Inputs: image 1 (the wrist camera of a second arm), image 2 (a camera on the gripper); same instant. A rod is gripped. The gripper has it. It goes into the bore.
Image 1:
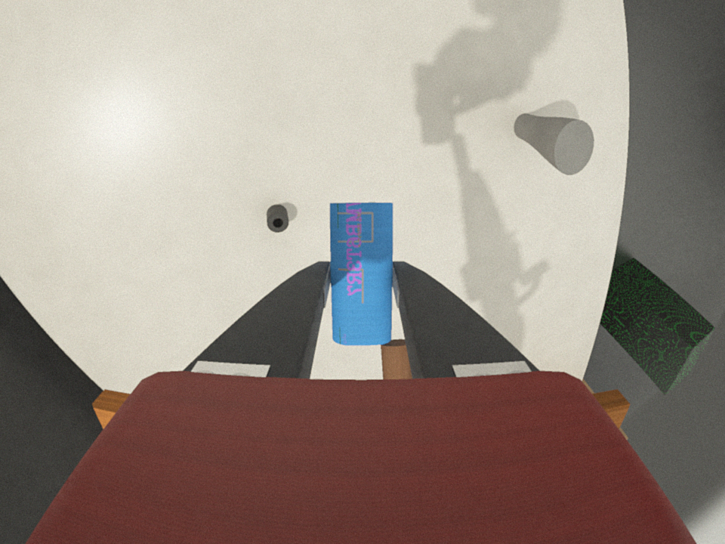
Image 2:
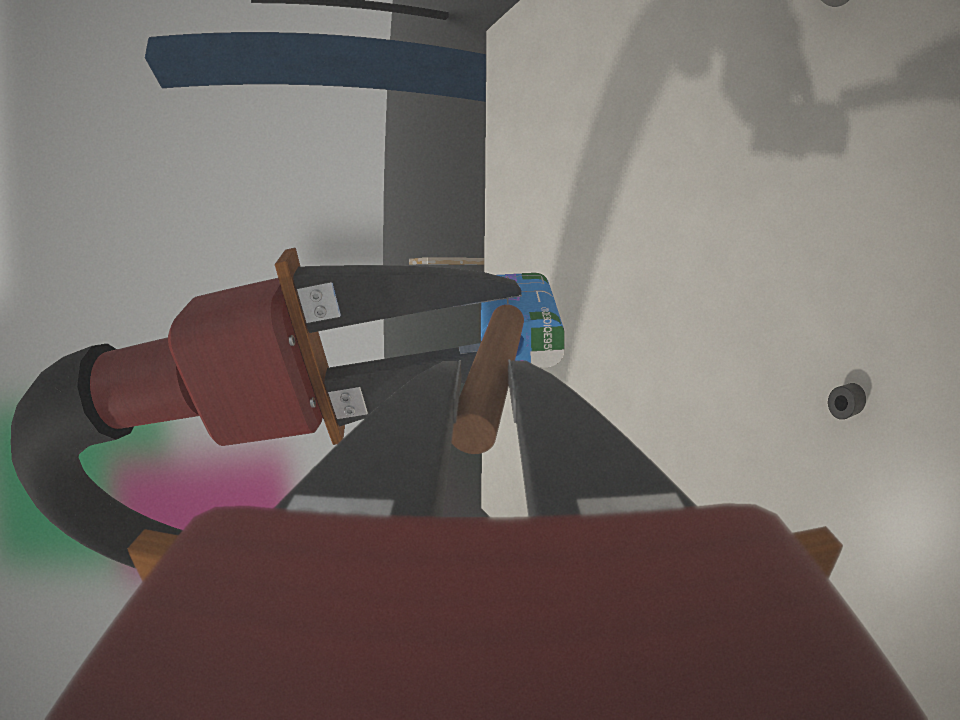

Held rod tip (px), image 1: (396, 342)
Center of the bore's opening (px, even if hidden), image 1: (363, 334)
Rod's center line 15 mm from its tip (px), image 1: (398, 375)
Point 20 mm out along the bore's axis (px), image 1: (363, 376)
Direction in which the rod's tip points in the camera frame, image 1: [-0.07, -1.00, -0.03]
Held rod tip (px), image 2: (507, 319)
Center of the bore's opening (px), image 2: (509, 344)
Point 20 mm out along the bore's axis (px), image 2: (511, 368)
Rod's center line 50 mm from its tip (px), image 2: (488, 379)
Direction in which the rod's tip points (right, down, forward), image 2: [0.18, -0.46, 0.87]
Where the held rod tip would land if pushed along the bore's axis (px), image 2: (507, 315)
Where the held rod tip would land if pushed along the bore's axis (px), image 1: (396, 334)
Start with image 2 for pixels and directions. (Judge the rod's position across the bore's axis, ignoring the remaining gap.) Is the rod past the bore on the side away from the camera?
No
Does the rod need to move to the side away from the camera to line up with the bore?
Yes
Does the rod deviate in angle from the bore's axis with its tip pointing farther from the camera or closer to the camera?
Farther
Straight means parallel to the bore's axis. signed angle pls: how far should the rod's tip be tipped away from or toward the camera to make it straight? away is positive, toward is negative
-4°
